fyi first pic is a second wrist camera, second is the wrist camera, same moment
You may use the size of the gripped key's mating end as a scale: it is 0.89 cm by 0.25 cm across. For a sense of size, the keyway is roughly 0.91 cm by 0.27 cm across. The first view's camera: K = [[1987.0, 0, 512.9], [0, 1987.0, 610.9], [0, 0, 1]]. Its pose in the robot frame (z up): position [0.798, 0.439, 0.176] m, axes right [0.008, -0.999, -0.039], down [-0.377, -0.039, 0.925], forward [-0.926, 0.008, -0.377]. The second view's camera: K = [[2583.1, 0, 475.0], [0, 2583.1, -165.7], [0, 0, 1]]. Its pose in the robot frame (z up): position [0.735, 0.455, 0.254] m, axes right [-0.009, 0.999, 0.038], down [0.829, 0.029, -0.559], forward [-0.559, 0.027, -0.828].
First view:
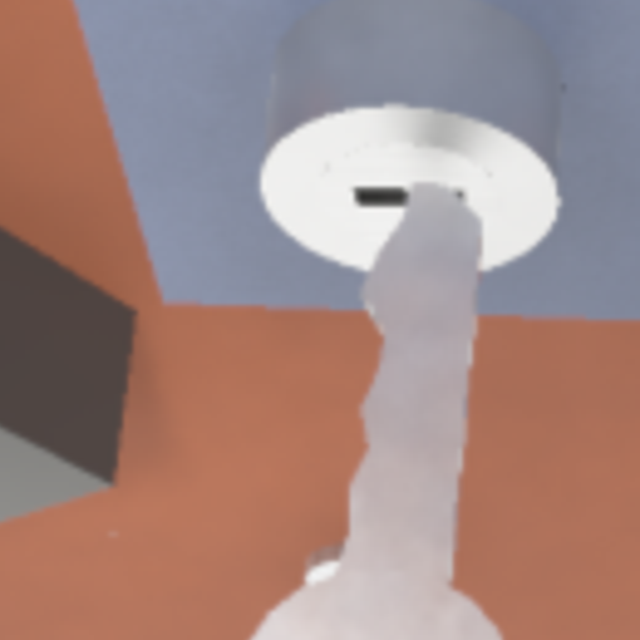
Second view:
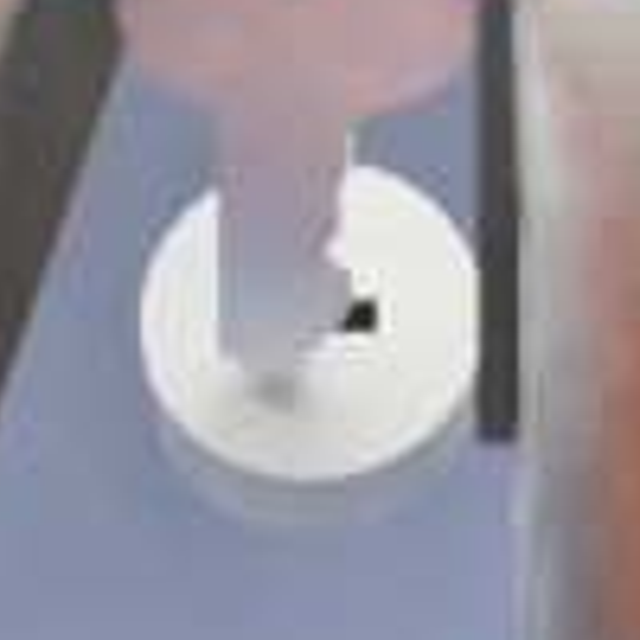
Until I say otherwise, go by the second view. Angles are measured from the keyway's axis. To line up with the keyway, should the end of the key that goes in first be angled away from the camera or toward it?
away
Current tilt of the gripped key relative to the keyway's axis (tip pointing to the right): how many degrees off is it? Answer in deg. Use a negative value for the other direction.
-3
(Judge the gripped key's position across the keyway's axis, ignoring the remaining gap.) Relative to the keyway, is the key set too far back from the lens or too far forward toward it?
Too far forward toward the lens, 4.2 mm.
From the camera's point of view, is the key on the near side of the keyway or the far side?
The near side.
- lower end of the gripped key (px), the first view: (429, 190)
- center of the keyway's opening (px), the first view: (410, 197)
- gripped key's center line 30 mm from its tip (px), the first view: (392, 553)
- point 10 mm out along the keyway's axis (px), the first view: (402, 304)
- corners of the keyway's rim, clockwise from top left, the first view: (352, 185), (466, 190), (466, 209), (354, 204)
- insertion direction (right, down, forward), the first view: [0.04, -0.93, 0.38]
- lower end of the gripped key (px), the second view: (282, 359)
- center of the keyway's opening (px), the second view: (312, 313)
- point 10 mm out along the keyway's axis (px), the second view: (310, 252)
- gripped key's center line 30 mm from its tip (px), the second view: (293, 111)
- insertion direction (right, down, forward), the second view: [-0.04, 0.56, 0.83]
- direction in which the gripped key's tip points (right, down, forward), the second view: [-0.08, 0.65, 0.76]
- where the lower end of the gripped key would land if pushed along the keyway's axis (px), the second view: (283, 371)
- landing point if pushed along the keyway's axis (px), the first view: (431, 166)
